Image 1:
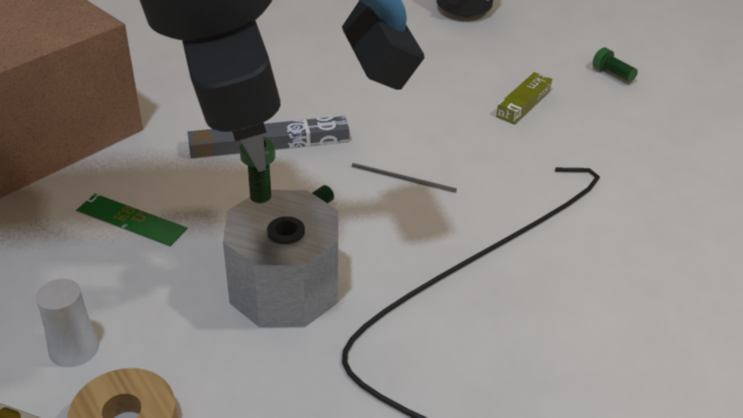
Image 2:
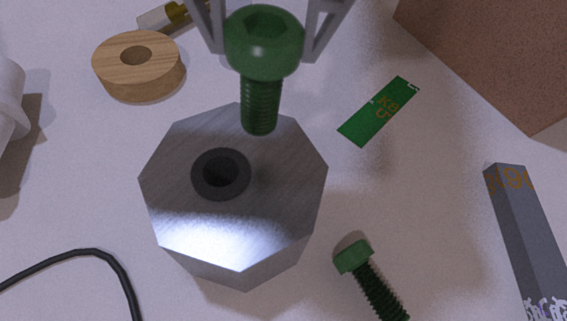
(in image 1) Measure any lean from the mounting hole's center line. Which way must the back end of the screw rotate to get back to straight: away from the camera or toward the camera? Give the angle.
Toward the camera, 2°
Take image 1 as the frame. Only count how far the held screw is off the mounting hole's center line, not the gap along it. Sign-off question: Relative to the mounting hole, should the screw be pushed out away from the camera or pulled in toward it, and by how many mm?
In toward the camera, 10 mm
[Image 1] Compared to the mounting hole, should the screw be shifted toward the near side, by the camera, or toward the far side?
Toward the near side, 10 mm.
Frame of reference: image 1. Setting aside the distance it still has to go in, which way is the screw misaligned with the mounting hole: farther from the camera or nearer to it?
Farther
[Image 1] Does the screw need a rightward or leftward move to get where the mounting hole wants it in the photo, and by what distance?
Rightward, 13 mm
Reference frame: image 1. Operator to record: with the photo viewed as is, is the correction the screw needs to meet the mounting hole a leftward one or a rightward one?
Rightward
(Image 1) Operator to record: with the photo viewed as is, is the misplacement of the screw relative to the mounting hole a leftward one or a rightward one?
Leftward
